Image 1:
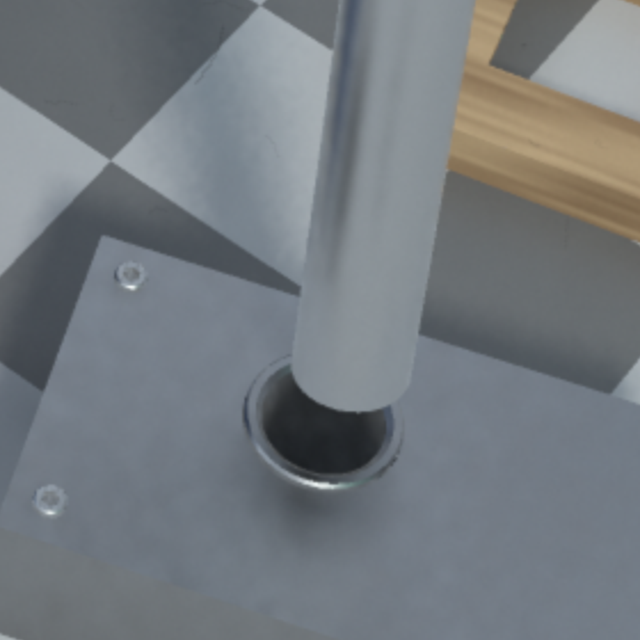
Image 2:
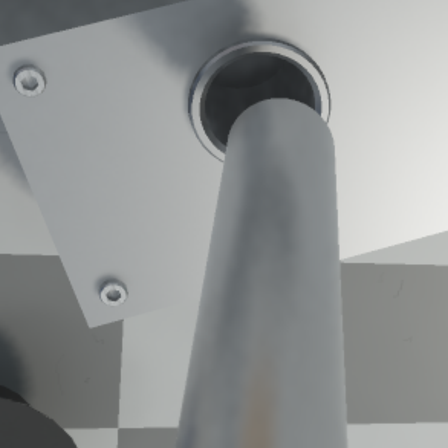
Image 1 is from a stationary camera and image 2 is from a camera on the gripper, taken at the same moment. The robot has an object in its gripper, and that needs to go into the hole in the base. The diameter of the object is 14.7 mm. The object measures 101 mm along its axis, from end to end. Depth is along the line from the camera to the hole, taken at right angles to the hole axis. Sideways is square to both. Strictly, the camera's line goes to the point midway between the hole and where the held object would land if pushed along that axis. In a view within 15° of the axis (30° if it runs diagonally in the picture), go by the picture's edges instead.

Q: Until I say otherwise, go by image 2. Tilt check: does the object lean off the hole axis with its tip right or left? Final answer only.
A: right
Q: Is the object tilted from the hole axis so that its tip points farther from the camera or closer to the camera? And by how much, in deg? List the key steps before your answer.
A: Tip at [281, 150]
50 mm back along its center line: [271, 312]
If it were straight, that would be at [349, 360]
The difference has a component of 63.7 px closer to the camera
At about 7.62 px/mm, that's 63.7 / 7.62 = 8.4 mm
Its rear end leans asin(8.4 / 50) = 10° that way, so its tip points farther from the camera
=> 10° farther
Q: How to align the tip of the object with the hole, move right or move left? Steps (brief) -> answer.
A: Tip at [281, 150], hole at [261, 109]
Gap along the axis ≈ 12.8 mm
Pushed straight in, it lands at [268, 109]
Its miss has a component of 6.3 px right
Scale that way ≈ 6.92 px/mm
Offset = 6.3 / 6.92 = 0.9 mm
=> left
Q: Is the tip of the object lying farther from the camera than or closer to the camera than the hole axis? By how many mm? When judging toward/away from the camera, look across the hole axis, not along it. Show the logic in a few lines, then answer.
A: Image 2: tip at [281, 150], hole at [261, 109]
Image 1: tip at [351, 368], hole at [324, 417]
Let g be the gap along the axis, d the offset away from image 2's camera, and s the offset to the right in image 2
s ≈ 0.9 mm
In image 2 it looks 6.0 mm out along the axis: 0.44 g + 0.9 d = 6.0
In image 1 it looks 6.8 mm out along the axis: 0.55 g - 0.83 d + 0.07 s = 6.8
Solving: g = 12.8 mm, d = 0.4 mm
=> 0.4 mm farther
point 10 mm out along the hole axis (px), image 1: [340, 375]
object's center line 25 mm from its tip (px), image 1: [373, 223]
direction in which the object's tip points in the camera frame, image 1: [0.04, 0.69, 0.72]
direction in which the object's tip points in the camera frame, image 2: [-0.12, -0.47, 0.87]
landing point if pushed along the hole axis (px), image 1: [331, 421]
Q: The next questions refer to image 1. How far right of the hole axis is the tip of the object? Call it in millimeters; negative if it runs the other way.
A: 0.9
